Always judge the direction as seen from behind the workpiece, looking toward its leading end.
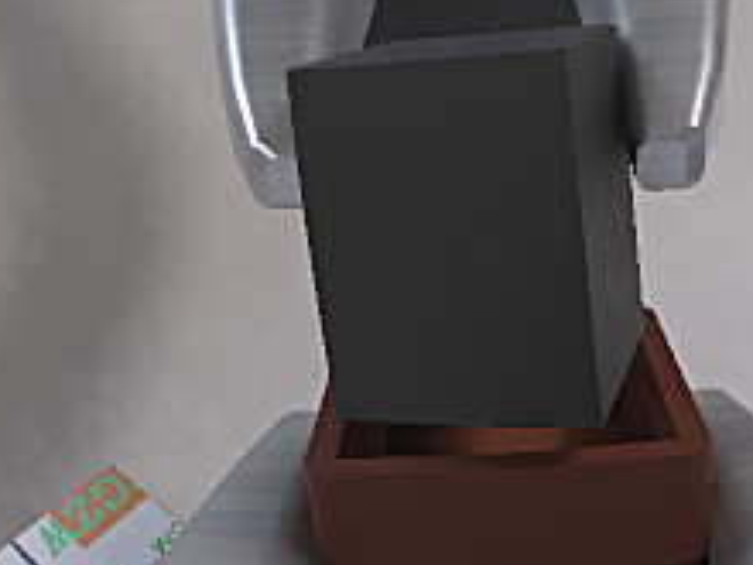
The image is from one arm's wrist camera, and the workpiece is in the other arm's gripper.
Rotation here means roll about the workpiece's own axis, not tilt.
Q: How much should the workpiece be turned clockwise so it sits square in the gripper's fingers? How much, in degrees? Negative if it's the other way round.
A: -17.0
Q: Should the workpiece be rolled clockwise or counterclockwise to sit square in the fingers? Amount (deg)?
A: 17.0 degrees counterclockwise
